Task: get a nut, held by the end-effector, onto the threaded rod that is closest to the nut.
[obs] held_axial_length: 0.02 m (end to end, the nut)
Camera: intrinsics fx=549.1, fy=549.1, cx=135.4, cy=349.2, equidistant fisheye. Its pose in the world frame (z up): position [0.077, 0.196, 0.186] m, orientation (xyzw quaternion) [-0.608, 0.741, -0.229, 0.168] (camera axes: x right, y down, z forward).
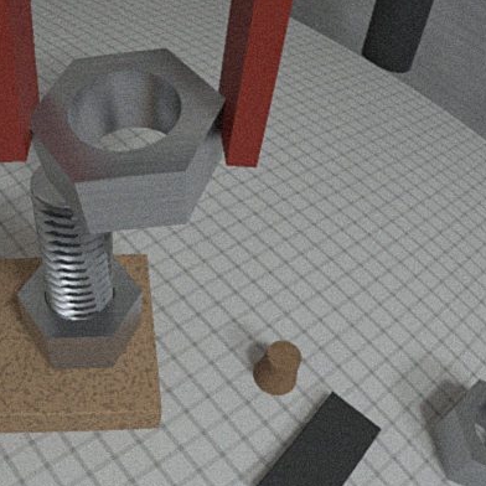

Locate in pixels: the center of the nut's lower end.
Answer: (133, 164)

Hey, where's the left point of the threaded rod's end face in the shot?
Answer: (32, 178)

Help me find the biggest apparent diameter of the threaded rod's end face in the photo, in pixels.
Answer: 77

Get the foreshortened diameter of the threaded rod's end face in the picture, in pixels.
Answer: 48

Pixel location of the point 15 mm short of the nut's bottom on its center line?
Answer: (126, 124)

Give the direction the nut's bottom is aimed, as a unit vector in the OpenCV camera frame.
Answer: [0.09, 0.32, 0.94]

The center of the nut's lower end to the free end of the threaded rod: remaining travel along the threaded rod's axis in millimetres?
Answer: 13.9 mm

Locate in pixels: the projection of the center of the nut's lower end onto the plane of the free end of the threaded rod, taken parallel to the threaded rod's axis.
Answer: (131, 205)

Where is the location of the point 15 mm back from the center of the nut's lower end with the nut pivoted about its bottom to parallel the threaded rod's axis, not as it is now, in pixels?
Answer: (134, 113)

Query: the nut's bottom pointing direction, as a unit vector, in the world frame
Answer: [0.22, -0.17, -0.96]

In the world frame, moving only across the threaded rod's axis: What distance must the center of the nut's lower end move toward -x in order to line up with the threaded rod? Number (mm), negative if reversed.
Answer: -14.9

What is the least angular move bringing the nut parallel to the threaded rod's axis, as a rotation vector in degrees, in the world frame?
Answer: [10, 13, 0]

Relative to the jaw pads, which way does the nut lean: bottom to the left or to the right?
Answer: right

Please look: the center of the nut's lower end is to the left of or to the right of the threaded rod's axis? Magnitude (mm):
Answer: 16.4 mm right

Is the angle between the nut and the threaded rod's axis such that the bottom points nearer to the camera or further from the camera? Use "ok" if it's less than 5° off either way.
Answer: further

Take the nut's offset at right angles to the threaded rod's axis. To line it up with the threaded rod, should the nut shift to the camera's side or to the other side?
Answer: the other side

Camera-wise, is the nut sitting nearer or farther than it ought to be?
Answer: nearer
